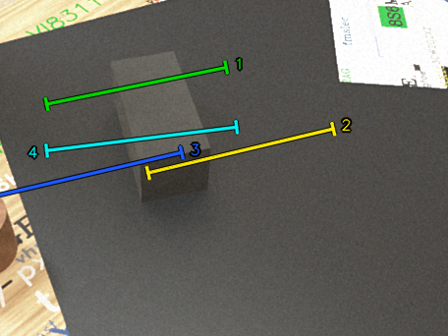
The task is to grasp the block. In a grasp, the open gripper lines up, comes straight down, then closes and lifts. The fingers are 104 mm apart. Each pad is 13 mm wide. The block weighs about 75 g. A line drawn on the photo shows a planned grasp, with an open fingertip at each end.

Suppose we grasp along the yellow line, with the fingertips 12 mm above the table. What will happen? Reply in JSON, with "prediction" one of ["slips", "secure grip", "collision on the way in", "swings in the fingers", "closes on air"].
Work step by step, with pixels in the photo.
Open fingertips: [148, 172] and [333, 128]
Way in: a finger hits the block at [140, 138].
Answer: {"prediction": "collision on the way in"}
